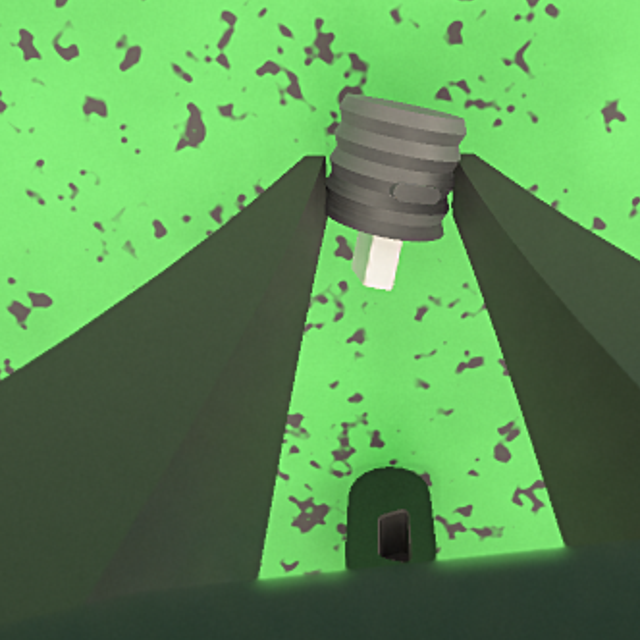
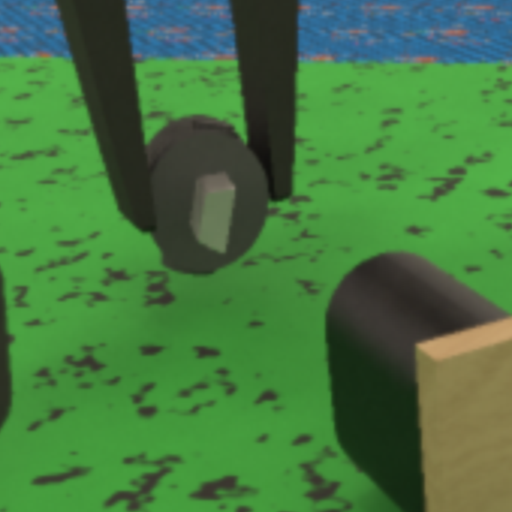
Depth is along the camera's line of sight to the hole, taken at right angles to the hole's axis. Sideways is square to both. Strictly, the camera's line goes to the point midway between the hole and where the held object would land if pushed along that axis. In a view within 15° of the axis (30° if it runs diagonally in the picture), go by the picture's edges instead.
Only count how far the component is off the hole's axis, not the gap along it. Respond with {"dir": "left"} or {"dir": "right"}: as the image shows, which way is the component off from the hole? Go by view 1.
{"dir": "left"}
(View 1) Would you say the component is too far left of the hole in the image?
Yes
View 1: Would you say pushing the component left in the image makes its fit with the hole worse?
Yes
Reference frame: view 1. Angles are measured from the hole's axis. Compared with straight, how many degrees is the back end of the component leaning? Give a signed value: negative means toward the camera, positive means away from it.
+5°
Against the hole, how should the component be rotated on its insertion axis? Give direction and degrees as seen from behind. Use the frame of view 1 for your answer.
Clockwise 17°
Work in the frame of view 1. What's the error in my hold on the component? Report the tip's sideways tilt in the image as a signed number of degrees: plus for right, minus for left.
-12°
